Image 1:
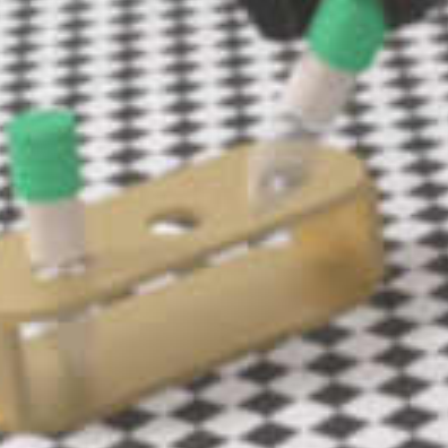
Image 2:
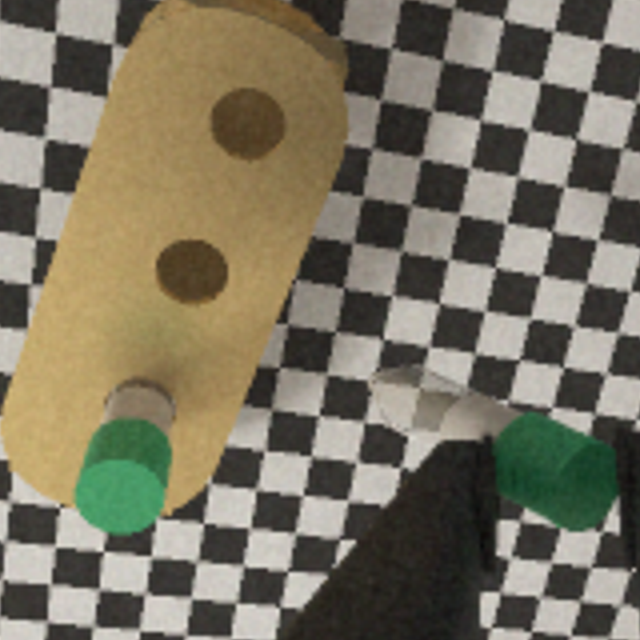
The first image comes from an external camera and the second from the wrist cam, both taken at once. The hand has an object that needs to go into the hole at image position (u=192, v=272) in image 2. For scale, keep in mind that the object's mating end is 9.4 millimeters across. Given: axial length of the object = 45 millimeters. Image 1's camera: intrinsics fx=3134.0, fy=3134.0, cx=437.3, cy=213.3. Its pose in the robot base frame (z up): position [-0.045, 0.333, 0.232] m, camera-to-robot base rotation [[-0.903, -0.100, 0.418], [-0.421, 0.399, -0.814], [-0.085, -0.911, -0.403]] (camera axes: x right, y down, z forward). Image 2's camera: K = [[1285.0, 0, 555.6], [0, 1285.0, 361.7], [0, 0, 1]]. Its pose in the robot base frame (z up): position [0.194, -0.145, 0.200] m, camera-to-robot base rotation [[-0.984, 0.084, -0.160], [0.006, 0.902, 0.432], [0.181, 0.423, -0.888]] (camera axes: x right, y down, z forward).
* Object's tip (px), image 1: [255, 212]
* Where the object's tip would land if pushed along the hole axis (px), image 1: [262, 271]
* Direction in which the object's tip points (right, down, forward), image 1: [-0.41, 0.75, 0.52]

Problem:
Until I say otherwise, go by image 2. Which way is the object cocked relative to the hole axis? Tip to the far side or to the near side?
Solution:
Far side
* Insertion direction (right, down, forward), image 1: [0.09, 0.91, 0.40]
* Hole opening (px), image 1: [175, 220]
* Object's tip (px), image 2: [373, 380]

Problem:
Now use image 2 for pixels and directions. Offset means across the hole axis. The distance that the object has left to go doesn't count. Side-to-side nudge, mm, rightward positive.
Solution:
-26 mm
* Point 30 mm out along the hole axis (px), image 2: [174, 361]
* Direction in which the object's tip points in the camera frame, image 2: [-0.66, -0.27, 0.70]

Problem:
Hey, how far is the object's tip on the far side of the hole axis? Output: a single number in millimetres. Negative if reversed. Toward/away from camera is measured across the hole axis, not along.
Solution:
12

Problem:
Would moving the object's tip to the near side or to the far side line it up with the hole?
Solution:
Near side
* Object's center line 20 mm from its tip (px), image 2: [458, 422]
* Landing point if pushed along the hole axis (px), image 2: [370, 350]

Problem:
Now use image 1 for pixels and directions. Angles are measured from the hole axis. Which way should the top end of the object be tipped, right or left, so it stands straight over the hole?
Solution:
It should be tipped left.
